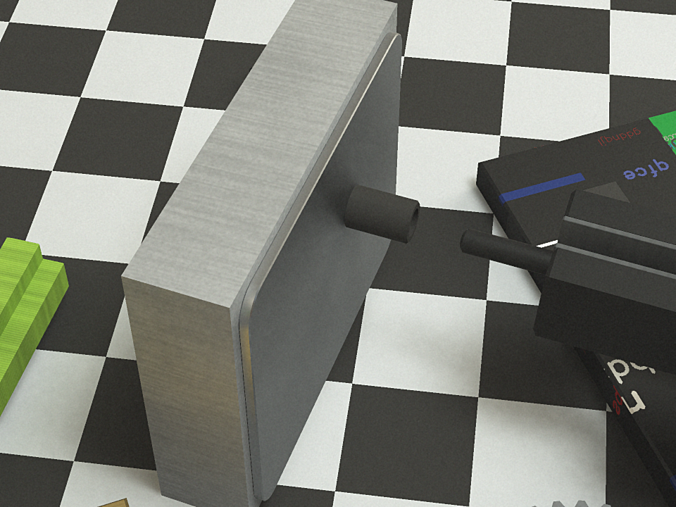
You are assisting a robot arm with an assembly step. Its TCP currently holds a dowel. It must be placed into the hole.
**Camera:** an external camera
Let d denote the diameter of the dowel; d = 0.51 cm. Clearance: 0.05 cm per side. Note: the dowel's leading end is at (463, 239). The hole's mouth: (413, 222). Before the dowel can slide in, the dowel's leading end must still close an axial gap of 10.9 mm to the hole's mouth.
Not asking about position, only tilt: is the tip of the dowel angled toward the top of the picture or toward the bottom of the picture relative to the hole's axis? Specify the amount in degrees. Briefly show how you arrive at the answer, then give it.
Tip at (463, 239)
10 mm back along its center line: (510, 252)
If it were straight, that would be at (510, 252)
The difference has a component of 0.1 px toward the top of the picture
At about 5.01 px/mm, that's 0.1 / 5.01 = 0.0 mm
Its tail end leans asin(0.0 / 10) = 0° that way
Final answer: 0°

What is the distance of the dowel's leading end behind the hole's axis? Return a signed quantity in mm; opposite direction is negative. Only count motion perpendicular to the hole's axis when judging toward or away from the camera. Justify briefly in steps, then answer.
Tip at (463, 239), hole at (413, 222)
Gap along the axis ≈ 10.9 mm
Pushed straight in, it lands at (411, 225)
Its miss has a component of 0.8 px toward the viewer
Scale that way ≈ 0.93 px/mm
Offset = 0.8 / 0.93 = 0.9 mm
Final answer: -0.9

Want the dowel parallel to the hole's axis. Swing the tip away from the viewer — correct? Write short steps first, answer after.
Tip at (463, 239)
10 mm back along its center line: (510, 252)
If it were straight, that would be at (510, 252)
The difference has a component of 0.6 px toward the viewer
At about 0.59 px/mm, that's 0.6 / 0.59 = 1.0 mm
Its tail end leans asin(1.0 / 10) = 6° that way, so its tip points away from the viewer
Final answer: no
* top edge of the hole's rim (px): (417, 208)
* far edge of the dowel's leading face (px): (465, 240)
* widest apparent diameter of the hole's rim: 29 px
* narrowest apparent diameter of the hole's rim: 6 px
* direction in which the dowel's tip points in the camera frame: [-0.91, -0.26, 0.32]
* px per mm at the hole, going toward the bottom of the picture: 4.9
